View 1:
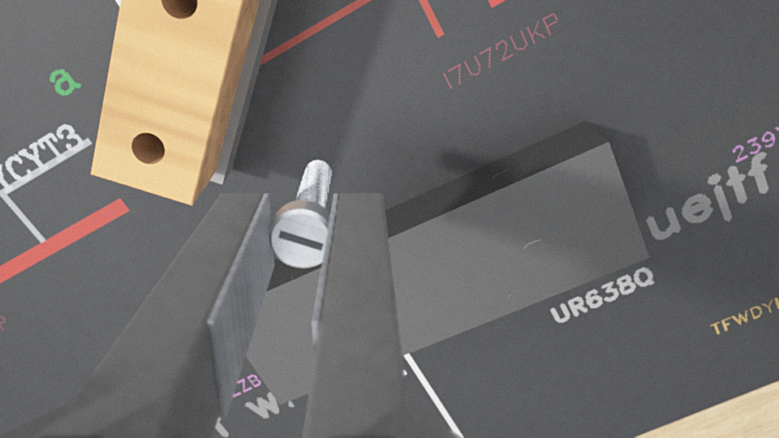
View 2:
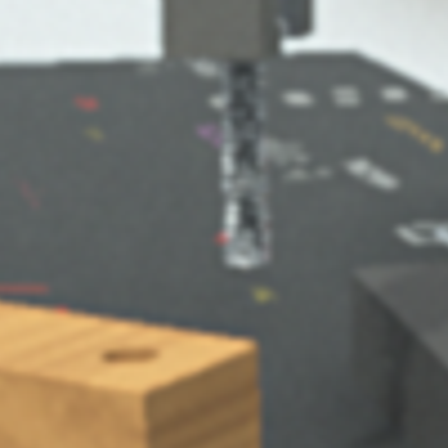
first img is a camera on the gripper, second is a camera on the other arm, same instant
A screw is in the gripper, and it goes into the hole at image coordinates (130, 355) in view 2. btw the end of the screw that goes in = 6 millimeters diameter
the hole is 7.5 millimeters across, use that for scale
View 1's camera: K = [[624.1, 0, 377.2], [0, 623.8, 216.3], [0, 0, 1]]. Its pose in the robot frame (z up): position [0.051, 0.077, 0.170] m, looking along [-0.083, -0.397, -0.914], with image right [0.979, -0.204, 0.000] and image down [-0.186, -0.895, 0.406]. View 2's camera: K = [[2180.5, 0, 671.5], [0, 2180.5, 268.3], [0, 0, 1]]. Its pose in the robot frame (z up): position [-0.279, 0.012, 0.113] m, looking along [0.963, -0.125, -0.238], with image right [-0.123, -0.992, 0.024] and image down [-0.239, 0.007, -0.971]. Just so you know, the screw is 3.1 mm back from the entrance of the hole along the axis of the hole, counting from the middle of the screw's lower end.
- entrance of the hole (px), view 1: (148, 148)
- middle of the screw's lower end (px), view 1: (318, 172)
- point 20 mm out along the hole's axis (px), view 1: (114, 179)
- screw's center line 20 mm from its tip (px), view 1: (309, 206)
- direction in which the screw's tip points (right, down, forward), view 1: [0.00, -0.41, 0.91]
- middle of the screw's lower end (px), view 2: (247, 261)
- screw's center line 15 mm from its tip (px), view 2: (245, 158)
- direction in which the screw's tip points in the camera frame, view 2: [-0.02, 0.97, 0.24]
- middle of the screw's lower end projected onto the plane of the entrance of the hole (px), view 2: (248, 282)
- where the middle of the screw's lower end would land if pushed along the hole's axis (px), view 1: (319, 167)
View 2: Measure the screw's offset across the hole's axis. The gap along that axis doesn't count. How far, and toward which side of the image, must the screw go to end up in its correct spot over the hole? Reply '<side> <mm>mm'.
left 15.6mm
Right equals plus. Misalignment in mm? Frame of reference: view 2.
15.6 mm
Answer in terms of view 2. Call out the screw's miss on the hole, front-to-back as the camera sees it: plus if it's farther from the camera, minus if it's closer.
+35.5 mm
